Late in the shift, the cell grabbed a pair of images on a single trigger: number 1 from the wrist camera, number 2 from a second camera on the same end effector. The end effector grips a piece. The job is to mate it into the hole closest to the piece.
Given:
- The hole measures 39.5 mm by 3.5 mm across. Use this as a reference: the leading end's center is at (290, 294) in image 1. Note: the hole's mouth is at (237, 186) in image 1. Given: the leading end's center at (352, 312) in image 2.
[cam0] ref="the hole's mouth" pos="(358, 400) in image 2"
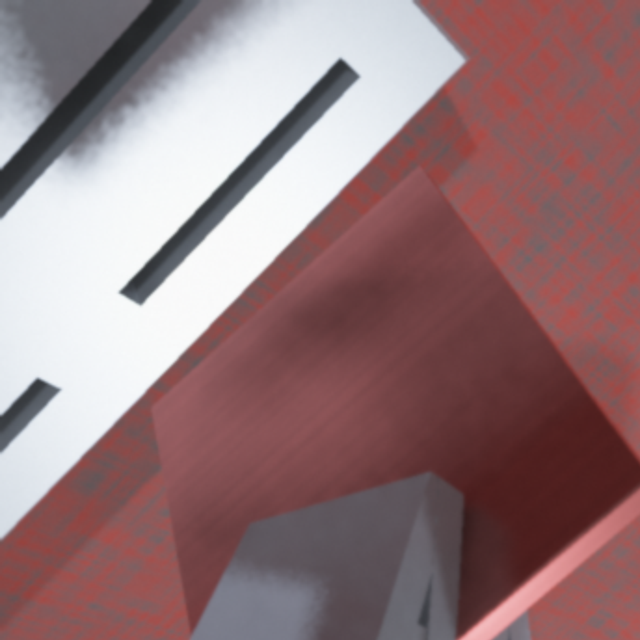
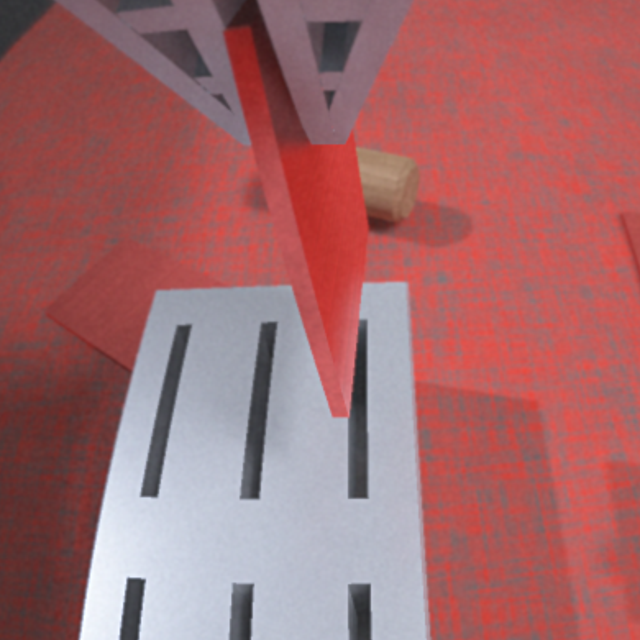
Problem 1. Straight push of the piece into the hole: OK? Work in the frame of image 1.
No. Swing the piece's tail end 5° away from the camera, pivoting on its leading end. Turn it 4° counterclockwise, as seen from its tail end. Shift the piece 0.5 mm toward the camera. Then guide it straight in.
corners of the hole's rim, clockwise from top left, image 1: (340, 55), (361, 76), (141, 307), (116, 292)
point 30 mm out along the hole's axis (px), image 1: (302, 320)
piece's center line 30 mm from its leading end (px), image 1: (359, 461)
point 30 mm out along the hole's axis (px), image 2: (346, 284)
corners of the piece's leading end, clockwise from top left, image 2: (356, 231), (368, 230), (349, 418), (332, 418)
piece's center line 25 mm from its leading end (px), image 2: (325, 179)
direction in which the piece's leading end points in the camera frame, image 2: [0.06, 0.65, 0.76]
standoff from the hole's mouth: 24.1 mm
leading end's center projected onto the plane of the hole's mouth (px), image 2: (360, 401)
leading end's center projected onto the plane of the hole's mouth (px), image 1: (240, 189)
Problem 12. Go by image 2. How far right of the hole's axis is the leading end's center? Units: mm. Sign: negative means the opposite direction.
0.5
